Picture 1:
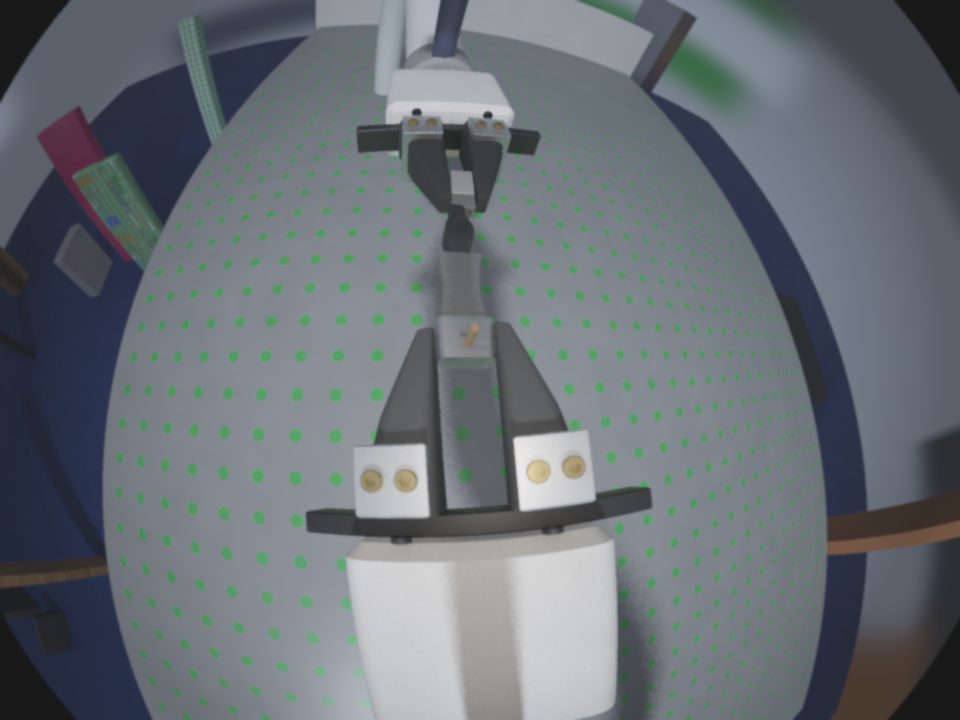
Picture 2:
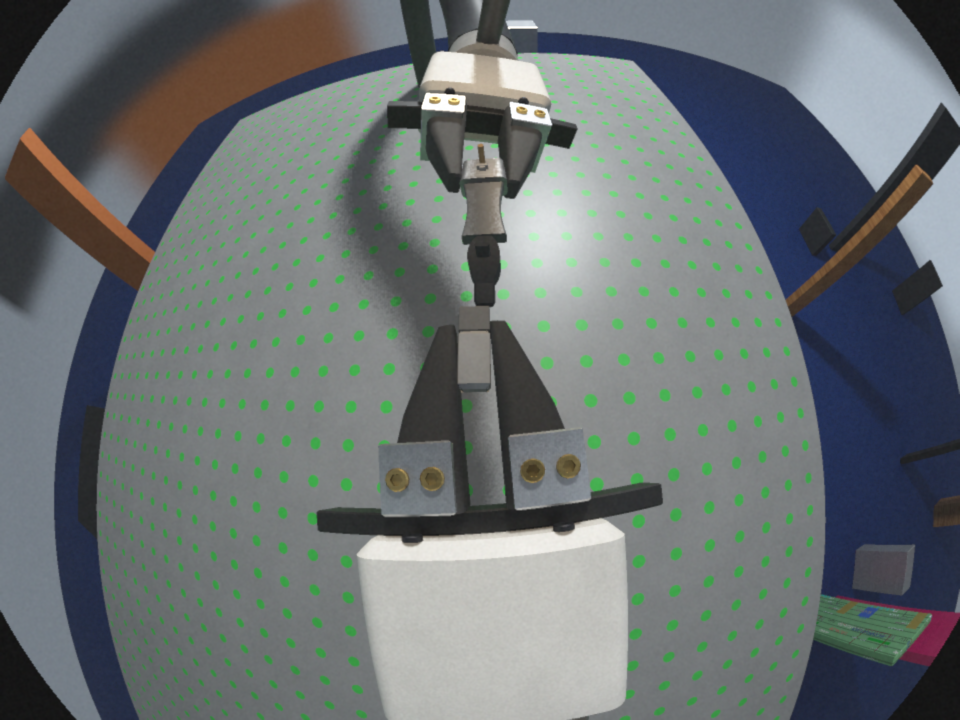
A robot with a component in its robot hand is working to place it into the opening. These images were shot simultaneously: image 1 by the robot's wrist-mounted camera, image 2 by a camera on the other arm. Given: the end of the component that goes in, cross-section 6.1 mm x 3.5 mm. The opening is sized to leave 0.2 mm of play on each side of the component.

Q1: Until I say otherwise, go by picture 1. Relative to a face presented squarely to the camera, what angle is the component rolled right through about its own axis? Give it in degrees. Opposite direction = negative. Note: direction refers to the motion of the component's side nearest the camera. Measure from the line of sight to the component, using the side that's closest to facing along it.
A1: 11

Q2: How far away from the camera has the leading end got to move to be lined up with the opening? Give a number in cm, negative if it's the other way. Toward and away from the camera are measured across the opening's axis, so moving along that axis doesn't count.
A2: 0.3

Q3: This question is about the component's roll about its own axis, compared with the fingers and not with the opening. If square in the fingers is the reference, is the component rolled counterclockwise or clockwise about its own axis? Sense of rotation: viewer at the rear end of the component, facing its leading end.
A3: clockwise
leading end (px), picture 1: x=456, y=207
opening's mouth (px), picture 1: x=463, y=212
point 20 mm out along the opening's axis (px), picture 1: x=466, y=252
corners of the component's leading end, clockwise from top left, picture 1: x=450, y=203, x=463, y=204, x=461, y=210, x=448, y=209
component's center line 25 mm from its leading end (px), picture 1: x=459, y=258
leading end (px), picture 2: x=484, y=305
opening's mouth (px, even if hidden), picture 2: x=474, y=310
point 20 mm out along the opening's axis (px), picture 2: x=475, y=255
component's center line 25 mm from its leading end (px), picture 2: x=484, y=237
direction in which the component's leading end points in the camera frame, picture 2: [0.00, 0.94, -0.33]
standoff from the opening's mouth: 0.0 cm
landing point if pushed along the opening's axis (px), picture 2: x=484, y=305
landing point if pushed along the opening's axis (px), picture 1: x=456, y=206
